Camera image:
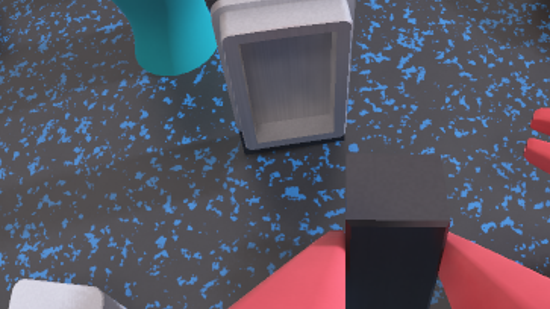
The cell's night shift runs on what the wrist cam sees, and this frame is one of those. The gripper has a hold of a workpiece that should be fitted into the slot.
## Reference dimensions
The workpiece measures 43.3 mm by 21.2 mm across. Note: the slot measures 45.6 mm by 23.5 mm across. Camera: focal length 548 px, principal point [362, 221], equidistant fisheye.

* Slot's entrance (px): [291, 93]
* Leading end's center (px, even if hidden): [387, 213]
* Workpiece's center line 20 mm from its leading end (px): [391, 280]
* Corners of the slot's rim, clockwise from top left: [237, 44], [336, 31], [333, 132], [257, 143]
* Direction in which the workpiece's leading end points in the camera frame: [-0.02, -0.77, 0.64]
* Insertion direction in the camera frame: [-0.19, -0.91, 0.37]
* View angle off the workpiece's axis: 50°
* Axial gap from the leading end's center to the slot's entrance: 35.9 mm
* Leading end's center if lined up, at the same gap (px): [311, 215]
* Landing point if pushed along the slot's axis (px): [360, 98]

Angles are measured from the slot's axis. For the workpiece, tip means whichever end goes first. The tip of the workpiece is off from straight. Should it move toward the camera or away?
toward

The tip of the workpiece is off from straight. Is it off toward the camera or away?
away

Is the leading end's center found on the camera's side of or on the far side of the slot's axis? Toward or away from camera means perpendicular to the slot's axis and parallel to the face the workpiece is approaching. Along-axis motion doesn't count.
Far side

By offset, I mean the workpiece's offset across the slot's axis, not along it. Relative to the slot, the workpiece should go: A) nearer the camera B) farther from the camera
A

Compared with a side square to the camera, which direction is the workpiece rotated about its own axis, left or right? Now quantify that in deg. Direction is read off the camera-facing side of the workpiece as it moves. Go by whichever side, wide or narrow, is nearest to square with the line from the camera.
Right, 6°

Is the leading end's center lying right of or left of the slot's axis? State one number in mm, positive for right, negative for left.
18.3

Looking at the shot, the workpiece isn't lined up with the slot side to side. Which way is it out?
Right

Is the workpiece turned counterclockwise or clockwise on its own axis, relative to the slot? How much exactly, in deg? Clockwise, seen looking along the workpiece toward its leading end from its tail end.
0°
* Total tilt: 20°
